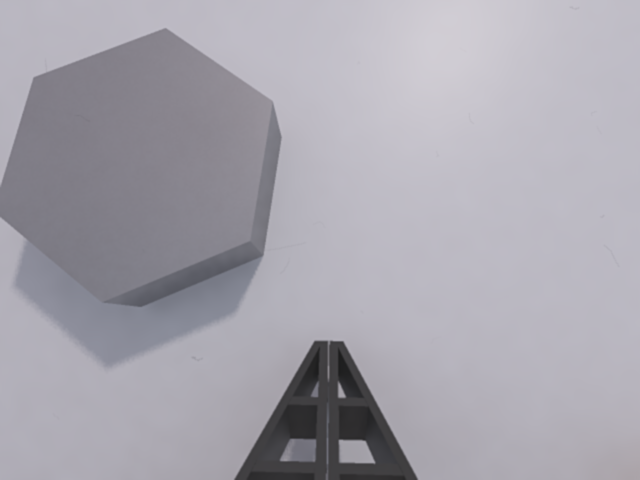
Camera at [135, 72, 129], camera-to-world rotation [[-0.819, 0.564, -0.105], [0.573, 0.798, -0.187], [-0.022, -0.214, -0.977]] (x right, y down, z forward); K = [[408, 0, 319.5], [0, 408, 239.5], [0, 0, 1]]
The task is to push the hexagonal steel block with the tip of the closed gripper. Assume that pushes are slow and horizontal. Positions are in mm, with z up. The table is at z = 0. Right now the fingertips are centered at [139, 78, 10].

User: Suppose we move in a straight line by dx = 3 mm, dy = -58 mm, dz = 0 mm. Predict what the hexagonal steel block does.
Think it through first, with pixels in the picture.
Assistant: The push goes from [328, 356] to [210, 202].
In the picture, it goes mostly up.
The center of mass is at [153, 170].
The push's line passes right of the center of mass.
Pushing up, right of the center of mass, turns it counterclockwise.
Answer: It slides, and turns counterclockwise by about 5° (seen from above).
